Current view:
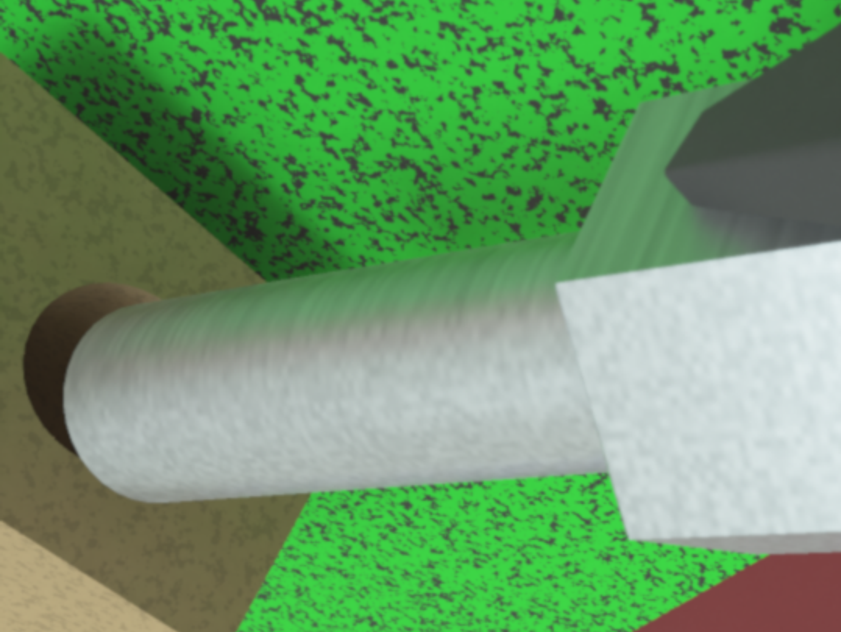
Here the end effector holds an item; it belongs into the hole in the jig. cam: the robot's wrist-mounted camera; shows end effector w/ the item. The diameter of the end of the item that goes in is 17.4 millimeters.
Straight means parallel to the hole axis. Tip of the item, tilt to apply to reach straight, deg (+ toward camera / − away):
-4.8°
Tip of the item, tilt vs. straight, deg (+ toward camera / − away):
4.8°
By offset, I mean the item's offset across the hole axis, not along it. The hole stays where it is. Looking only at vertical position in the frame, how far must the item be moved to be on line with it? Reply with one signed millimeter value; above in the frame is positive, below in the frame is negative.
+3.3 mm
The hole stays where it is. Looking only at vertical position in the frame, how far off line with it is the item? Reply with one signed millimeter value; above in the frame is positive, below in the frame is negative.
-3.3 mm
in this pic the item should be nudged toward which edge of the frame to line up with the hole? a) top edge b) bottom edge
a
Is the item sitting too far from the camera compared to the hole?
No
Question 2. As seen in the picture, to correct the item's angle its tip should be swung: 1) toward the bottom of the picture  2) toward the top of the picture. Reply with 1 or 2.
1
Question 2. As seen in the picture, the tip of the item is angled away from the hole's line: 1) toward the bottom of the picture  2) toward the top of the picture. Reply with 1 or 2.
2
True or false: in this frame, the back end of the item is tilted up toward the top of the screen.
False
